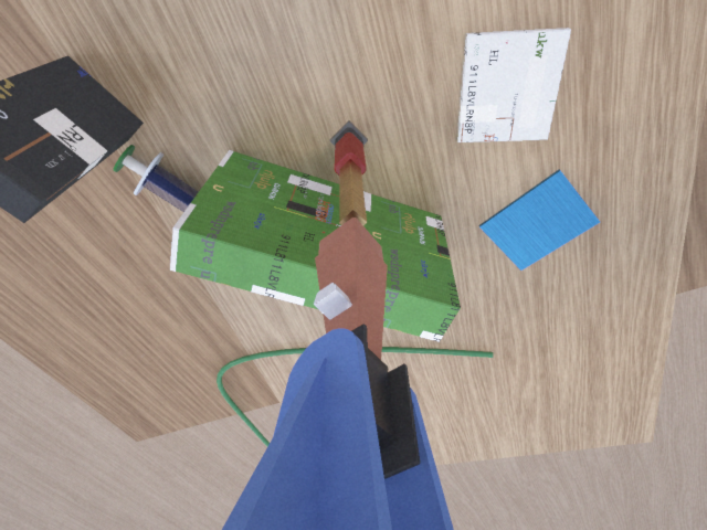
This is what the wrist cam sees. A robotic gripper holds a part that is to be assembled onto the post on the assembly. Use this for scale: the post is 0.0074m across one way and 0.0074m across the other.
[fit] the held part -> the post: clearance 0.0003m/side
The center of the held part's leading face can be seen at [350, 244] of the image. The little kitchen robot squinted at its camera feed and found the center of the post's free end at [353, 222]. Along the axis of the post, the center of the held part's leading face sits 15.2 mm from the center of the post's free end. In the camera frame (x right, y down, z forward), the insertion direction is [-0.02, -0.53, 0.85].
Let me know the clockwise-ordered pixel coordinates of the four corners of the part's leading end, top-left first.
[318, 241], [354, 215], [382, 247], [347, 272]
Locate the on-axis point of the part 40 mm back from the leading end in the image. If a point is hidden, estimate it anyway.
[353, 321]
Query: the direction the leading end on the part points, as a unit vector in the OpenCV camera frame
[-0.03, -0.53, 0.84]
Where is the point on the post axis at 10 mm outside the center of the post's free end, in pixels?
[353, 235]
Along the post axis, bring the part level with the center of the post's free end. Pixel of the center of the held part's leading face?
[349, 224]
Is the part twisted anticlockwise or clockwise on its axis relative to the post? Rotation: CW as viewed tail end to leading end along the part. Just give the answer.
clockwise
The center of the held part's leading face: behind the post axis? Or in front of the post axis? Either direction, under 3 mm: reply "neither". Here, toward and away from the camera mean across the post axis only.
neither
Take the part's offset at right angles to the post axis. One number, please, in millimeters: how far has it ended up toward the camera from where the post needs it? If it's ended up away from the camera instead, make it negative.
-0.7 mm
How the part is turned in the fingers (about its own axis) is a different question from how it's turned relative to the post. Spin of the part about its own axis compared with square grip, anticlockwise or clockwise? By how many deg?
0 degrees
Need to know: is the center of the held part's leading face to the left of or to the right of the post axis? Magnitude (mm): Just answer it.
left, 1.2 mm
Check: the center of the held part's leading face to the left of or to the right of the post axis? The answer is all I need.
left
